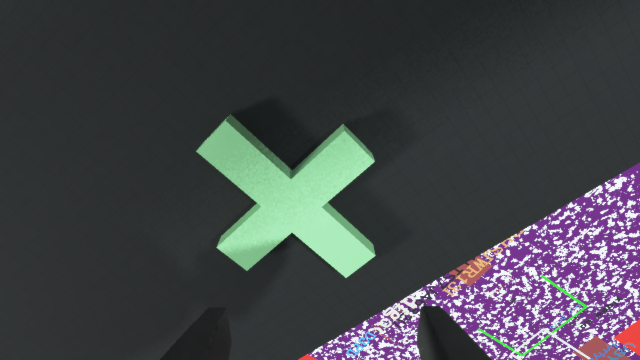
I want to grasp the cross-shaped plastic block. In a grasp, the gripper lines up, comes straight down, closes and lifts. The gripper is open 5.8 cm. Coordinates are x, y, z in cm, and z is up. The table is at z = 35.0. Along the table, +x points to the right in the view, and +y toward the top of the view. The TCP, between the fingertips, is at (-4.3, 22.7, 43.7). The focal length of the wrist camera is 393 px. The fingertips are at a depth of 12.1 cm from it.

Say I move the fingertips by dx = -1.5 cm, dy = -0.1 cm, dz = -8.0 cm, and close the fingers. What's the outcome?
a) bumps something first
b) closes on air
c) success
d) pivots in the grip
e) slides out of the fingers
c

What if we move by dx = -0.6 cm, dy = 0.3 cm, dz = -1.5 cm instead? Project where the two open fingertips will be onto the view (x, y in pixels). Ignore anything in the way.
(218, 284) and (390, 283)
